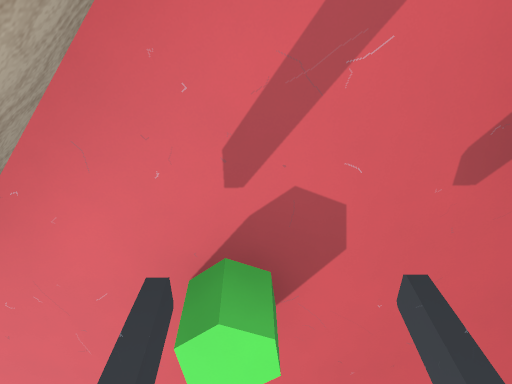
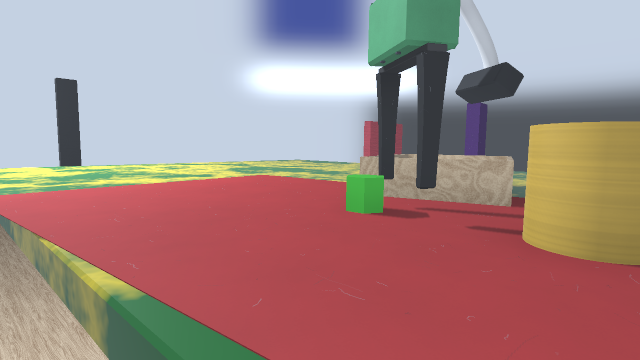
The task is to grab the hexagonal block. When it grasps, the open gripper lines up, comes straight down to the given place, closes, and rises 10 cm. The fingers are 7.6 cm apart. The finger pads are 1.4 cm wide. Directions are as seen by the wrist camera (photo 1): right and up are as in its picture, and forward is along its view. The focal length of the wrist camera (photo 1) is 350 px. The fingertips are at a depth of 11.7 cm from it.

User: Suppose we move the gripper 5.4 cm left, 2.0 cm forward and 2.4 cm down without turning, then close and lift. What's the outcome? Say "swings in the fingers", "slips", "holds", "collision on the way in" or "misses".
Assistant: collision on the way in

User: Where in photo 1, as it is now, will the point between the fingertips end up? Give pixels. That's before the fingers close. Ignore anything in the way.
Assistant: (143, 336)
